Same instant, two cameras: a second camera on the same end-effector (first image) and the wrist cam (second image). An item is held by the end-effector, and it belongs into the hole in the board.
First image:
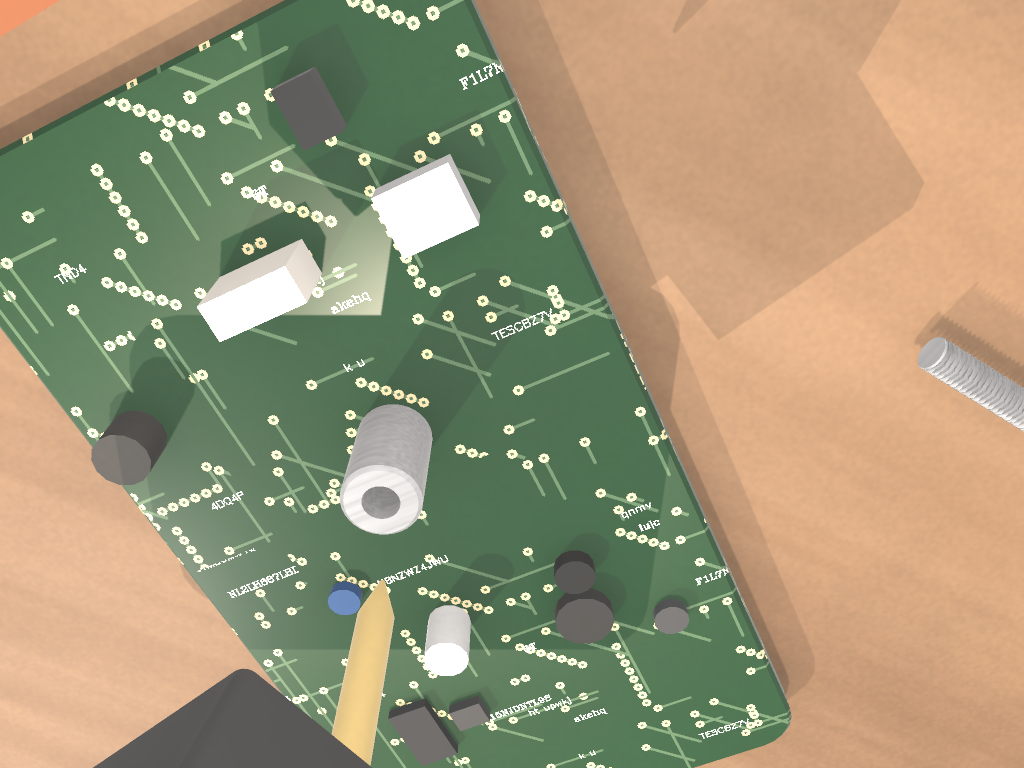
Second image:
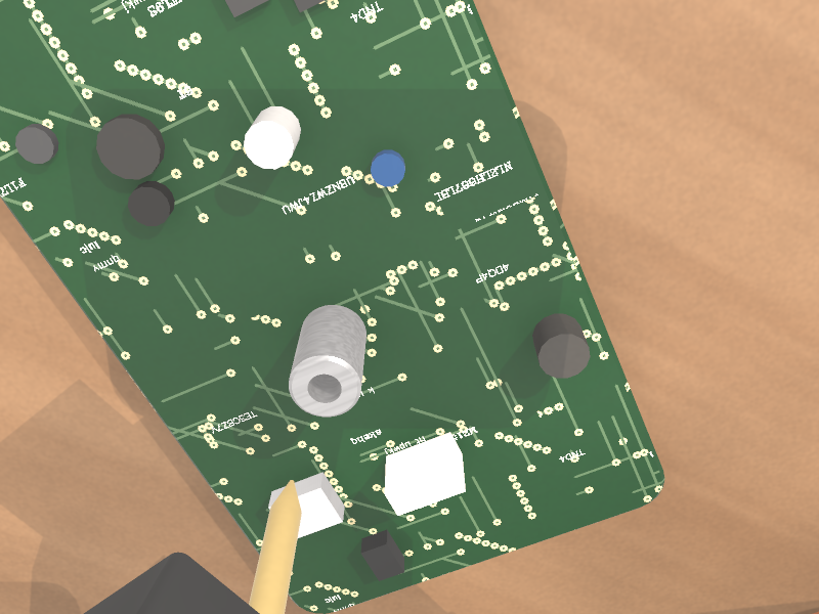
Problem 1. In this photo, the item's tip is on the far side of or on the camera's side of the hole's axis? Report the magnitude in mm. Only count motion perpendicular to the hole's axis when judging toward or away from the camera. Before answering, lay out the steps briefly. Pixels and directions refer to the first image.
The first image: leading end at (382, 581), hole at (380, 502)
The second image: leading end at (291, 481), hole at (324, 388)
Let g be the gap along the axis, d the offset away from the first image's camera, and s the offset to the right in the first image
s ≈ 1.5 mm
In the first image it looks 6.3 mm out along the axis: 0.57 g + 0.82 d - 0.01 s = 6.3
In the second image it looks 9.2 mm out along the axis: 0.55 g - 0.84 d - 0.03 s = 9.2
Solving: g = 13.9 mm, d = -1.9 mm
=> Camera's side, 1.9 mm
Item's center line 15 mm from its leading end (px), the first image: (356, 722)
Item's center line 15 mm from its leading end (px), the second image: (267, 602)
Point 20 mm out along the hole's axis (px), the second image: (303, 511)
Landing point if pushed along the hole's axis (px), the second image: (307, 401)
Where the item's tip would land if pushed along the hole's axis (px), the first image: (400, 488)
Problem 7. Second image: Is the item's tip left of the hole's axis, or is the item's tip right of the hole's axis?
Left
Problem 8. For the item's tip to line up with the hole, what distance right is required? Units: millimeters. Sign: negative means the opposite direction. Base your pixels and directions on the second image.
1.6
